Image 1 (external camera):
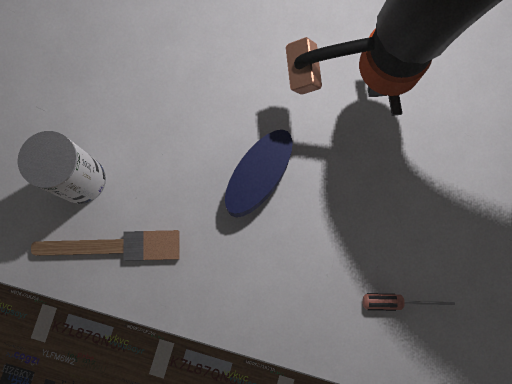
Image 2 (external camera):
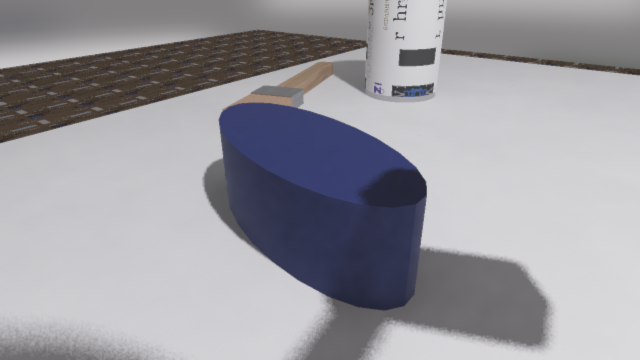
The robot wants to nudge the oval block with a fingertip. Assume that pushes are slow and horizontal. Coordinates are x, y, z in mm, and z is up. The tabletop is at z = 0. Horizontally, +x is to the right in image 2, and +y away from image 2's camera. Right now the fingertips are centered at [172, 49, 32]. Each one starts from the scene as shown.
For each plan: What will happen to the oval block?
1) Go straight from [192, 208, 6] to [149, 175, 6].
It slides, and turns clockwise by about 30° (seen from above).
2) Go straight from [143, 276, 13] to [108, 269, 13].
It slides, and turns counterclockwise by about 20° (seen from above).
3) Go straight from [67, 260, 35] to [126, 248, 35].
It slides, and turns clockwise by about 25° (seen from above).
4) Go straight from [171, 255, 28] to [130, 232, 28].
It slides along with almost no turn.
